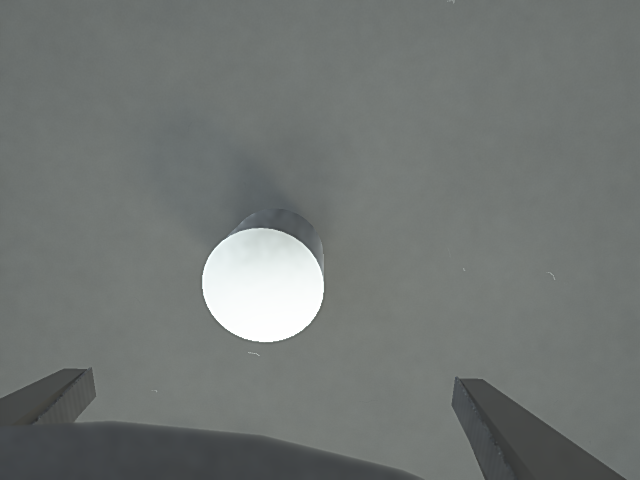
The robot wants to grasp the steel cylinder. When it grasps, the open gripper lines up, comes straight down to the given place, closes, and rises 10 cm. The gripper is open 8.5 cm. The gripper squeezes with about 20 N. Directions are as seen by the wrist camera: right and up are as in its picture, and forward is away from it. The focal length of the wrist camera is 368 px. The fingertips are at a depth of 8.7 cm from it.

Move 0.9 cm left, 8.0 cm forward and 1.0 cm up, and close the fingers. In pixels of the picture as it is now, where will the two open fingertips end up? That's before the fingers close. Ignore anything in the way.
[181, 292] and [368, 297]

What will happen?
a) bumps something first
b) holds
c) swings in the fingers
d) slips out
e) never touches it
b

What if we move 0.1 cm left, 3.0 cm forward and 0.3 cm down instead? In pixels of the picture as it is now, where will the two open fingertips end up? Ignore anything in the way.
[148, 355] and [414, 361]

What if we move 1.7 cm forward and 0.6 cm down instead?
[131, 379] and [431, 387]
